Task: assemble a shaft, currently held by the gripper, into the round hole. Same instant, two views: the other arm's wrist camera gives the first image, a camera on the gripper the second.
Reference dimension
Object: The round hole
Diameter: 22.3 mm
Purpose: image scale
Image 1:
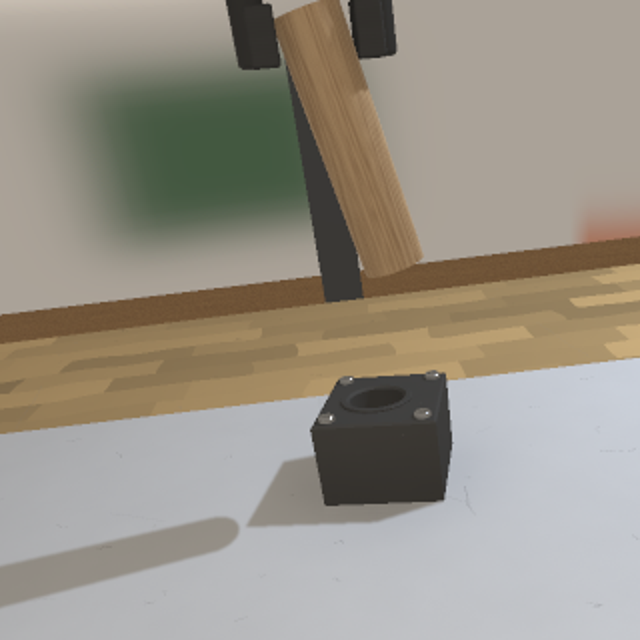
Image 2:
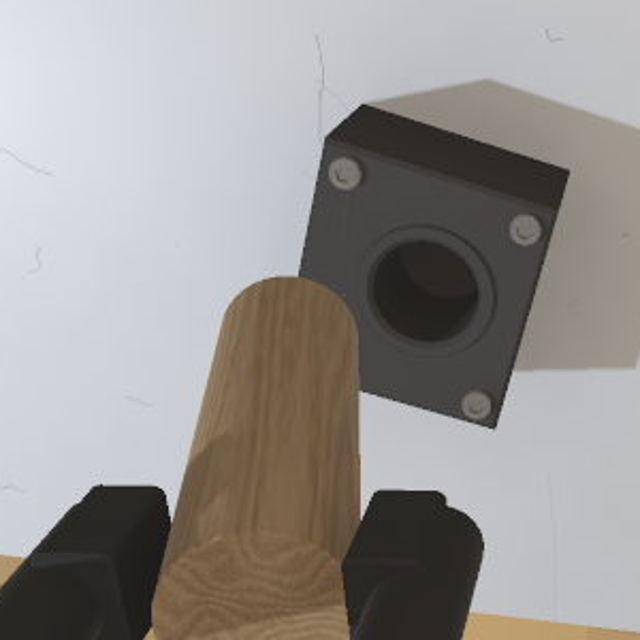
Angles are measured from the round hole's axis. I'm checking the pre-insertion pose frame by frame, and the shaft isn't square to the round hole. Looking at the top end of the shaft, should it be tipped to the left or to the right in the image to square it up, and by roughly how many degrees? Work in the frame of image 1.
To the right, about 12.8°

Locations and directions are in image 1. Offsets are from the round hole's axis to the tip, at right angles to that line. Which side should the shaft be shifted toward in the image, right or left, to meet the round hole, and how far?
Left, 13.6 mm

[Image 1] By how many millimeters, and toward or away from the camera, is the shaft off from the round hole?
9.0 mm toward the camera.

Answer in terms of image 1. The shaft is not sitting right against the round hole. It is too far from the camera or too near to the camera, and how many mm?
Too near to the camera, by 9.0 mm.
